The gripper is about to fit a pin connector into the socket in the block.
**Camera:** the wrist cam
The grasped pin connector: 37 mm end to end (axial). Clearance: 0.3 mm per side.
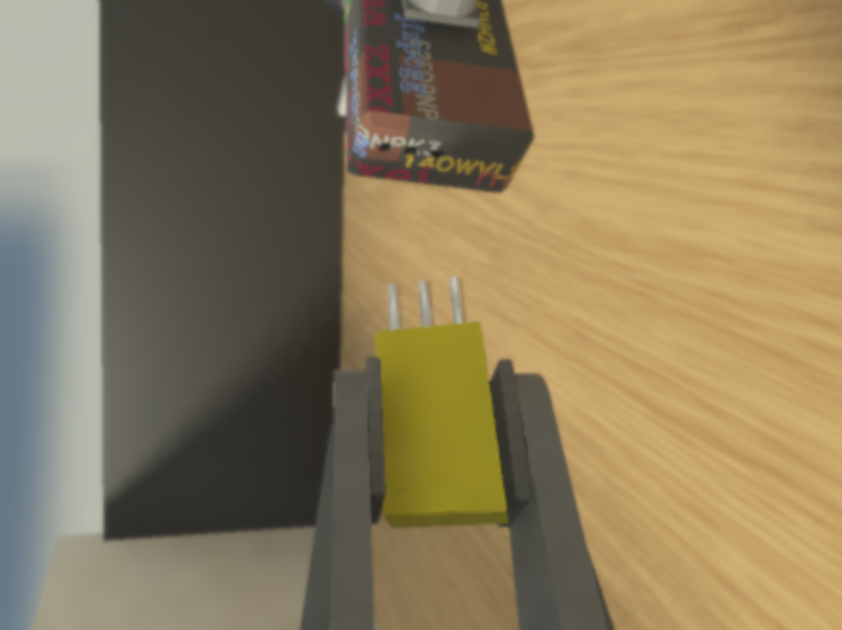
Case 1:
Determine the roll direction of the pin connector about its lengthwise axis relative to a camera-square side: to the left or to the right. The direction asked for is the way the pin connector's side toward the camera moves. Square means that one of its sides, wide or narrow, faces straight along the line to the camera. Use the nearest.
left

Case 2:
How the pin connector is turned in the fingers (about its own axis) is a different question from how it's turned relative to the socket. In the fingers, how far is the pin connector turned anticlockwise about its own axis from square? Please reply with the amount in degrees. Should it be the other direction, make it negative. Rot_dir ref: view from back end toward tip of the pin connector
13

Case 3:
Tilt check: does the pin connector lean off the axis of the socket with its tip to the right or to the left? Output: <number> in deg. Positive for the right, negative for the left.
0

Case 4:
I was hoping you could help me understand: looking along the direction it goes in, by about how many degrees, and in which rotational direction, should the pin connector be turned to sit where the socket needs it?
23° clockwise

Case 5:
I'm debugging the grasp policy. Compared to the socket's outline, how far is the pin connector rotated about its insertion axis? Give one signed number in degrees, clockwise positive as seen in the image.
-23°

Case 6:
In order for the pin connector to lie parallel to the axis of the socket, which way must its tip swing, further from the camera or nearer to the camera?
further

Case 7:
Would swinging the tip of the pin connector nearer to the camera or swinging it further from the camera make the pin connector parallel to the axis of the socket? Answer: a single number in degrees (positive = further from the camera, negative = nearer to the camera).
2

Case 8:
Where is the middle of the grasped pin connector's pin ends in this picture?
(424, 283)

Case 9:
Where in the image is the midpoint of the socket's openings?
(412, 151)

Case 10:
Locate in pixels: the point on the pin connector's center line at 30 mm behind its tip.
(441, 467)

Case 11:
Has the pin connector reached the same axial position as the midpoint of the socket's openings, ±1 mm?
no

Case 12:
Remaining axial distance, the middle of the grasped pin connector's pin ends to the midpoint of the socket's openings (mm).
29.8 mm

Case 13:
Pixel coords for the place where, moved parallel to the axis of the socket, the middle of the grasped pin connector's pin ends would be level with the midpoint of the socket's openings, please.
(412, 152)

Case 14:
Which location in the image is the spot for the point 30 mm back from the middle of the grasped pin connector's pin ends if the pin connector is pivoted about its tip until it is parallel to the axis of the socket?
(441, 464)
